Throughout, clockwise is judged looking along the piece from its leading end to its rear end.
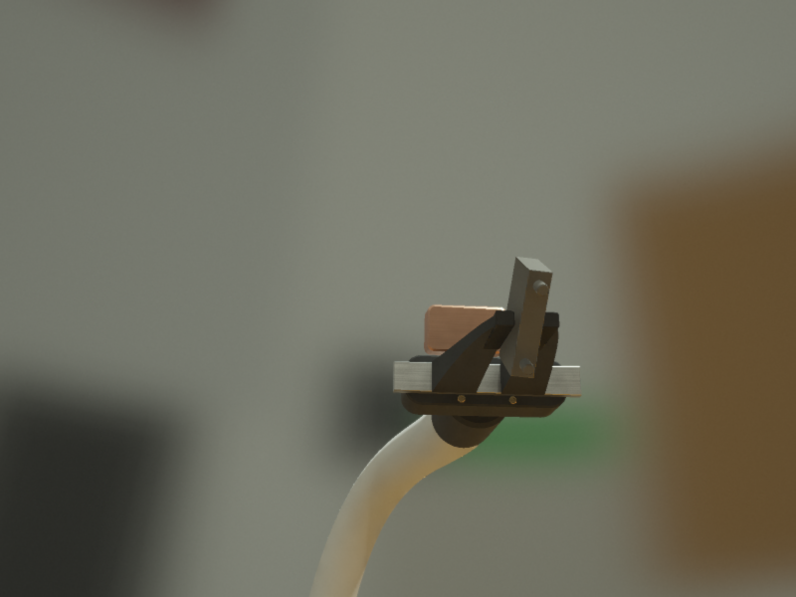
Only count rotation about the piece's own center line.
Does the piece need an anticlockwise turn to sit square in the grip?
Yes

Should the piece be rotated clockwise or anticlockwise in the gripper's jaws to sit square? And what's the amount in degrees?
Anticlockwise, 5 degrees
